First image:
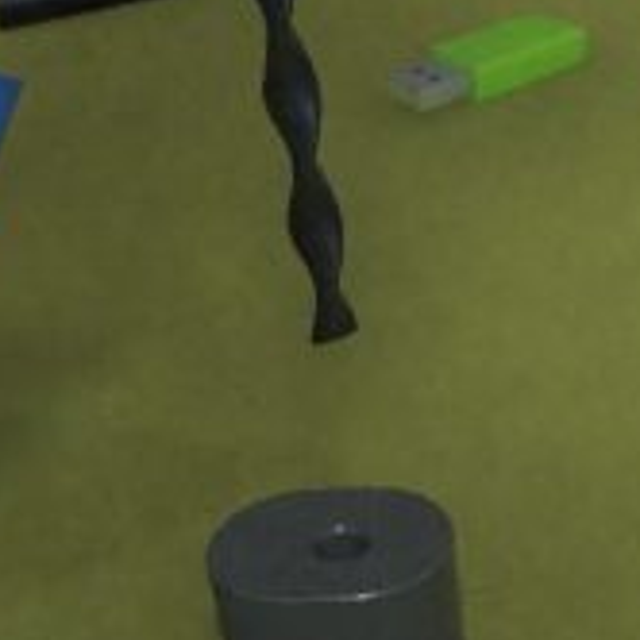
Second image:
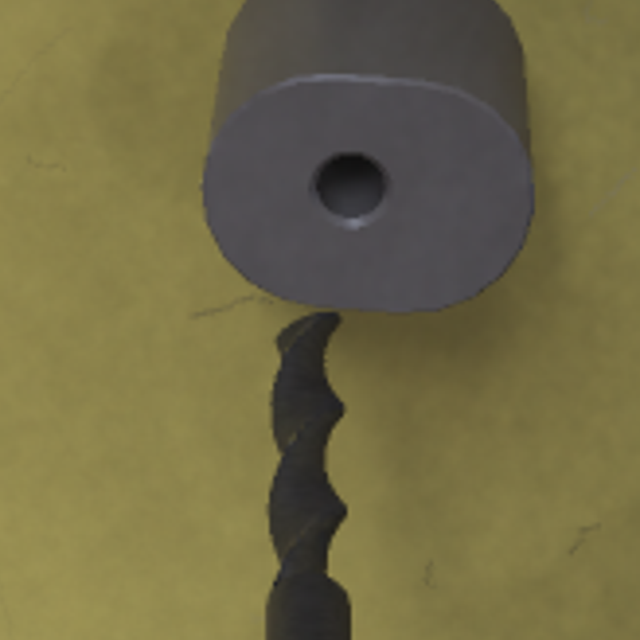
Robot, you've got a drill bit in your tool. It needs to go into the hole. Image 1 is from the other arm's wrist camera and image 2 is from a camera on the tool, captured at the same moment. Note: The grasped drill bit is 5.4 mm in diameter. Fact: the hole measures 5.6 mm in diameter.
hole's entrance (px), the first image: [341, 543]
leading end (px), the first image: [335, 334]
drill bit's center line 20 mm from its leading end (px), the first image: [301, 149]
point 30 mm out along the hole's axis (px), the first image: [304, 298]
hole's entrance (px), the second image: [350, 190]
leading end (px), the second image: [308, 330]
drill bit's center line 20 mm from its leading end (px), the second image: [308, 472]
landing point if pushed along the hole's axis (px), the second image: [319, 185]
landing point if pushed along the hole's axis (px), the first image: [365, 543]

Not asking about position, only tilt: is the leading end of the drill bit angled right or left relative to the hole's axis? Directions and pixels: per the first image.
right

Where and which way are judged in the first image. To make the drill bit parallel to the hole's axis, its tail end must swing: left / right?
right

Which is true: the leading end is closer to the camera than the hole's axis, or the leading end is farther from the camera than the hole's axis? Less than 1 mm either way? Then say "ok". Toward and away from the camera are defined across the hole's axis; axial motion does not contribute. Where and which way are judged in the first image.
ok

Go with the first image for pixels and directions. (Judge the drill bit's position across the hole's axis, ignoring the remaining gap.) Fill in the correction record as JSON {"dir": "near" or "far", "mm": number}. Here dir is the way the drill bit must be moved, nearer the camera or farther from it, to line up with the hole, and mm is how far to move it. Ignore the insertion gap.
{"dir": "far", "mm": 0.7}

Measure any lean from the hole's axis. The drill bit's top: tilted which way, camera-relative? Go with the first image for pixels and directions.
Away from the camera.

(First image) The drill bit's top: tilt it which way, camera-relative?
Toward the camera.

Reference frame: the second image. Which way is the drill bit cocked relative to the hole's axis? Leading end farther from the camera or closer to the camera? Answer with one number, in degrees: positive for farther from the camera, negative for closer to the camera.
-1
